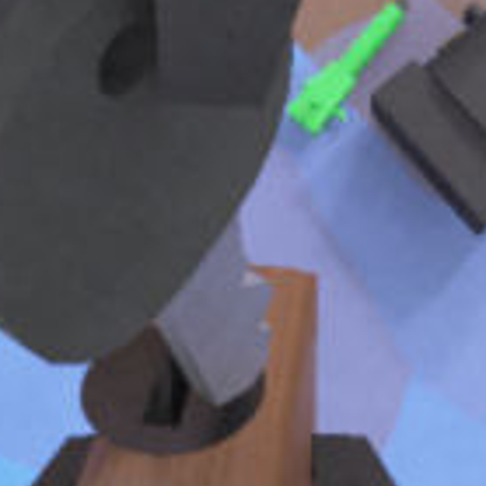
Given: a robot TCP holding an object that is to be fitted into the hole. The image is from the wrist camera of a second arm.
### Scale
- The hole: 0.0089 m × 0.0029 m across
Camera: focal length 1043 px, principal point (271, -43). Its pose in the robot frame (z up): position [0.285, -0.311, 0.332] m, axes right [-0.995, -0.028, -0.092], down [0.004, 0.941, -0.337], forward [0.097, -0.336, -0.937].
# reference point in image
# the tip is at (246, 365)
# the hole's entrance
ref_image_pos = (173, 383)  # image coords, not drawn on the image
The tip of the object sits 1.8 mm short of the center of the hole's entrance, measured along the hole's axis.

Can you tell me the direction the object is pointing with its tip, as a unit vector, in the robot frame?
[-0.10, 0.40, -0.91]
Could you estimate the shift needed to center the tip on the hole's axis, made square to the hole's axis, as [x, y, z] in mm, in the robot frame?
[5.7, 0.1, 0.3]
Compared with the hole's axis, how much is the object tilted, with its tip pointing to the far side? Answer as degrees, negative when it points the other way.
26
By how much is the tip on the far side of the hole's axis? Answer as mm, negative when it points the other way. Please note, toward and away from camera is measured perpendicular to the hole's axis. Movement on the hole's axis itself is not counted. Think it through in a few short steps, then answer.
Tip at (246, 365), hole at (173, 383)
Gap along the axis ≈ 1.8 mm
Pushed straight in, it lands at (247, 385)
Its miss has a component of 6.1 px to the near side
Scale that way ≈ 9.26 px/mm
Offset = 6.1 / 9.26 = 0.7 mm
Answer: -0.7
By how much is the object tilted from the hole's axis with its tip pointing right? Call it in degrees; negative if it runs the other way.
11
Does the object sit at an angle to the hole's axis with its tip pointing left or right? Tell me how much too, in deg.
11° right
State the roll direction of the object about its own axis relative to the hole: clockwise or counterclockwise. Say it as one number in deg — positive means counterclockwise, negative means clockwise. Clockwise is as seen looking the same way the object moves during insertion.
-29
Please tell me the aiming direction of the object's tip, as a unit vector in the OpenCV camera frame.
[0.17, 0.69, 0.71]
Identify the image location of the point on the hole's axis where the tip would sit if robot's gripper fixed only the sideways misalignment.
(172, 364)
